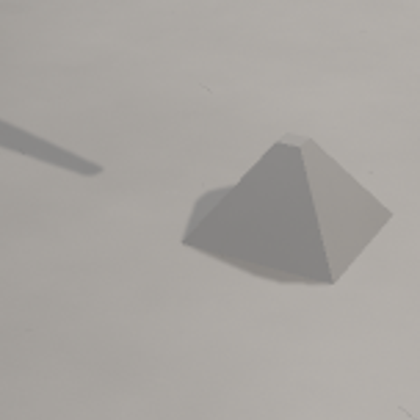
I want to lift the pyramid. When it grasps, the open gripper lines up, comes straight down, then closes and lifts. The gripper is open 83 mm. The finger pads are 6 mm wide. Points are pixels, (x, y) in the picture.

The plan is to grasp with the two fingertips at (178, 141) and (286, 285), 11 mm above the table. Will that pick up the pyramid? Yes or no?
No
